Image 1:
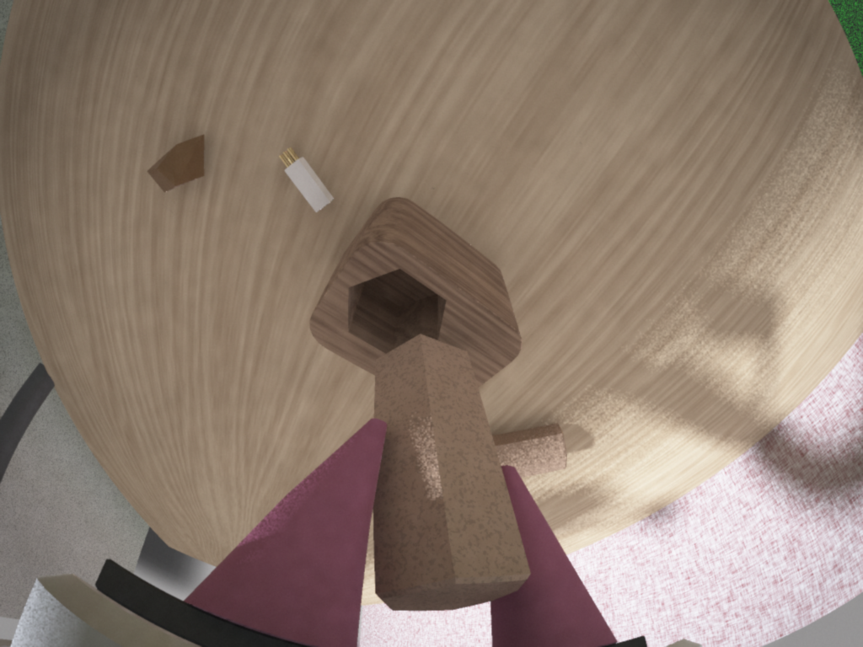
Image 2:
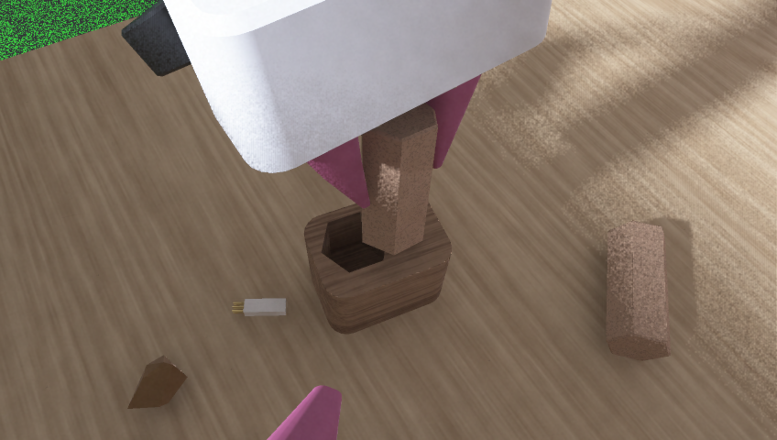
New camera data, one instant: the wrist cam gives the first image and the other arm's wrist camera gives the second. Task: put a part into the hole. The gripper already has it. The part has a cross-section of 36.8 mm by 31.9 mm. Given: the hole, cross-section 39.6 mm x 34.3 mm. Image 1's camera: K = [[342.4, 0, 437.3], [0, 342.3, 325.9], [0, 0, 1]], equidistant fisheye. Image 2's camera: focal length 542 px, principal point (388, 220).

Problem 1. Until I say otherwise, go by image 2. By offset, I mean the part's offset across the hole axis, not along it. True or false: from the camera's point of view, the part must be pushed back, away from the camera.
False
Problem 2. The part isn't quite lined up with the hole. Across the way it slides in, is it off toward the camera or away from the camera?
away
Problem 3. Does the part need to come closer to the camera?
Yes.
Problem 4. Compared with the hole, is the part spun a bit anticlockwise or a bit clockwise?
anticlockwise
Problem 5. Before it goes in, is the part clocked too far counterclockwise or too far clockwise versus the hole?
counterclockwise
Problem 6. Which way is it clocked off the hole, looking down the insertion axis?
Counterclockwise
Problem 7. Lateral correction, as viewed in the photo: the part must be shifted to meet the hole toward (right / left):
Left
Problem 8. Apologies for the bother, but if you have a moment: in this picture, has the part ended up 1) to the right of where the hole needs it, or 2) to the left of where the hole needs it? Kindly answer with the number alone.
1
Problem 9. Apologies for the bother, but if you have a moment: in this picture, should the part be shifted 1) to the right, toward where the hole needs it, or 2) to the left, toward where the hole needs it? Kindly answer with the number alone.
2
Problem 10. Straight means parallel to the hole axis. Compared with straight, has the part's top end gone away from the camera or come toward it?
Away
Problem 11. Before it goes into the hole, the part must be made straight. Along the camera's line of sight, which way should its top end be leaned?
Toward the camera
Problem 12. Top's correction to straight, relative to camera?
7.9° toward the camera.
